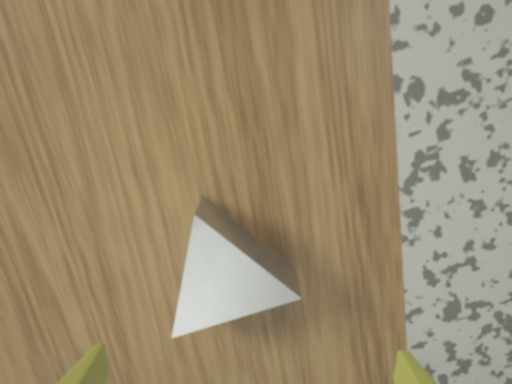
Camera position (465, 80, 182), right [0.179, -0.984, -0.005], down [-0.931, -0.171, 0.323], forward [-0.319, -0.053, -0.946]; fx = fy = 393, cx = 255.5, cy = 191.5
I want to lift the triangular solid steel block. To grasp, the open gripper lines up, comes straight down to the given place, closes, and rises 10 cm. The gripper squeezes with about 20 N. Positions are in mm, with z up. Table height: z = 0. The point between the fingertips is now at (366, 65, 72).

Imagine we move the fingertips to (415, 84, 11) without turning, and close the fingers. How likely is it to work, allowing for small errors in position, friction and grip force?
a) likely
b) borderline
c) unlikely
c

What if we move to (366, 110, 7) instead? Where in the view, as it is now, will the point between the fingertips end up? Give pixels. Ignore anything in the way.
(163, 252)

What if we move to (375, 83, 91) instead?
(195, 373)

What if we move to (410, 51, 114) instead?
(349, 353)
